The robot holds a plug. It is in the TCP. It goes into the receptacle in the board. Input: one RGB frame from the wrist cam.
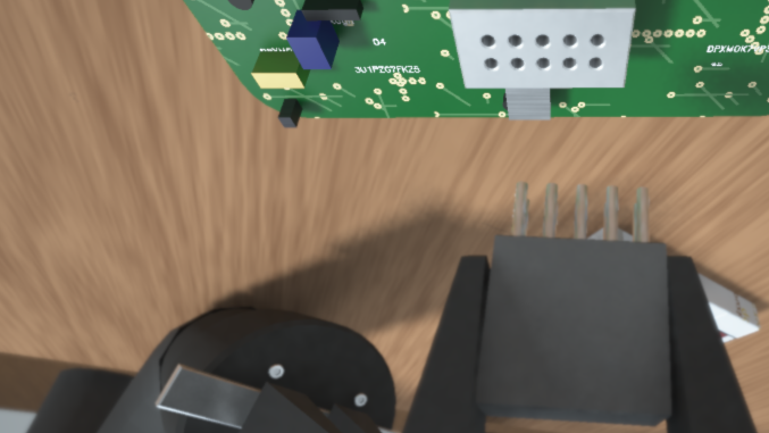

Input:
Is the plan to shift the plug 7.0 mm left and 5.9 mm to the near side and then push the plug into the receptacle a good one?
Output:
No. Tilt the plug's tail end 3 degrees right and 4 degrees to the near side, pivoting on its leading end. Then make that move, and push it straight in.
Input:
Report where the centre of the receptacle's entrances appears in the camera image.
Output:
(543, 53)
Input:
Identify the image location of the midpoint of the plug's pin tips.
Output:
(581, 195)
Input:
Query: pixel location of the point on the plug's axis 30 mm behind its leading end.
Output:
(573, 367)
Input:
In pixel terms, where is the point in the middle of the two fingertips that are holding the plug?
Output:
(575, 267)
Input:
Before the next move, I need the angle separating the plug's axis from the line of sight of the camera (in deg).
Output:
58 degrees
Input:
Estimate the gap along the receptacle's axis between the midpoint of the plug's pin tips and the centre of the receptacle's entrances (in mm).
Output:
28.9 mm
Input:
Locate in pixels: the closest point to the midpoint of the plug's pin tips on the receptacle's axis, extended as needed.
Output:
(540, 174)
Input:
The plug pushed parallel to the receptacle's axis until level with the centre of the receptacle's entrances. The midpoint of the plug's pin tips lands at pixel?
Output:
(579, 77)
